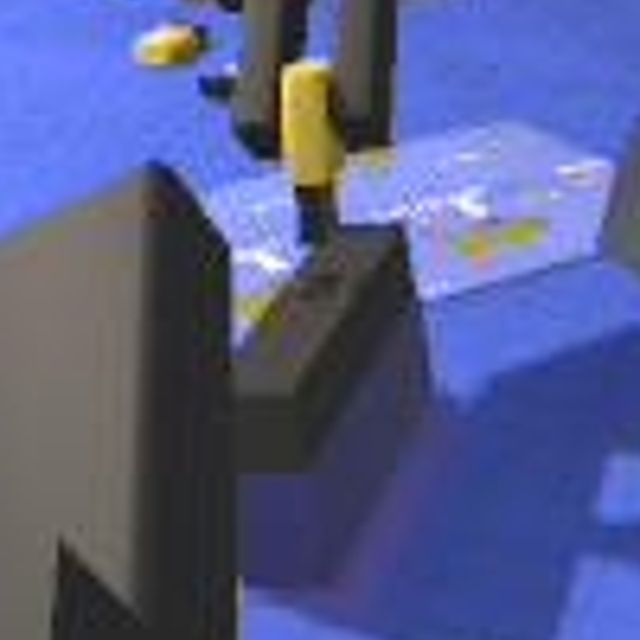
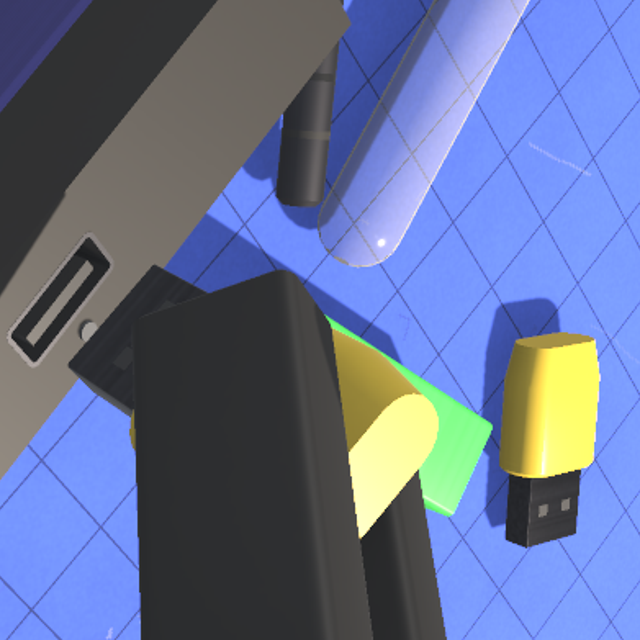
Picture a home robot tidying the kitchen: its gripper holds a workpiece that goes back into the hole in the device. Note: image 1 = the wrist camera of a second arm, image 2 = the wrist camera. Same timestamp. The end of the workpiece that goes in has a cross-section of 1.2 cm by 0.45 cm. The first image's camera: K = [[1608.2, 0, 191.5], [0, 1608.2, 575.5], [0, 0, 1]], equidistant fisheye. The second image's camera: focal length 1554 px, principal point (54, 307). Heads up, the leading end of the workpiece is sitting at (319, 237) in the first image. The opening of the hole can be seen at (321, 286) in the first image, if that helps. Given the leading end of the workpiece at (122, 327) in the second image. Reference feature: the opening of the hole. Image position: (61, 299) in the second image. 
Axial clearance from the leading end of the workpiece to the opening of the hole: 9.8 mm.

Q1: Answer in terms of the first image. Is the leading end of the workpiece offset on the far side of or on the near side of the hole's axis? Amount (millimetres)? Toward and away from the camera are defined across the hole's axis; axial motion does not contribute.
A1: 0.0 mm
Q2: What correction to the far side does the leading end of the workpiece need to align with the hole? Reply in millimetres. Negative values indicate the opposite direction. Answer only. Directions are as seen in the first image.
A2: 0.0
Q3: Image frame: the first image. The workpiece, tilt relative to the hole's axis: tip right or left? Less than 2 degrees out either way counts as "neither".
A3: left
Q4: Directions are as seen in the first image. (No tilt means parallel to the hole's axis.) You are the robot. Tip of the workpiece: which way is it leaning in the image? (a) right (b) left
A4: b
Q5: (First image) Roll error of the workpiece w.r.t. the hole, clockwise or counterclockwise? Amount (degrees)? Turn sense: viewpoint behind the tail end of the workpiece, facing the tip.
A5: counterclockwise, 2 degrees
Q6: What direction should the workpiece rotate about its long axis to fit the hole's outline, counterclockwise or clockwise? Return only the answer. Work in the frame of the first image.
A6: clockwise
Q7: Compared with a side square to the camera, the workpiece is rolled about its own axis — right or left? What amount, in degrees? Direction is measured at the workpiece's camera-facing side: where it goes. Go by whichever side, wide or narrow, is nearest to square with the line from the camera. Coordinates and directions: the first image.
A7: Unclear from this view: probably between 33 degrees left and 13 degrees right. A closer look or another angle would help.
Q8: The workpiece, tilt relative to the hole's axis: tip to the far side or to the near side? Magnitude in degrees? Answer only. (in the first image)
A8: near side, 5 degrees
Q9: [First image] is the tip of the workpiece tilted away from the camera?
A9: no
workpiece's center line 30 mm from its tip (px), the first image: (309, 79)
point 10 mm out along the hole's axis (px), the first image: (312, 238)
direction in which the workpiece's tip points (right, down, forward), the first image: [0.08, 0.89, 0.45]
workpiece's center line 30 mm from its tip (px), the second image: (347, 464)
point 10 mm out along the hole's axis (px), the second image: (133, 331)
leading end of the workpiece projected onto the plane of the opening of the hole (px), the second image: (52, 296)
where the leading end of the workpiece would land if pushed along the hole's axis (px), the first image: (328, 285)
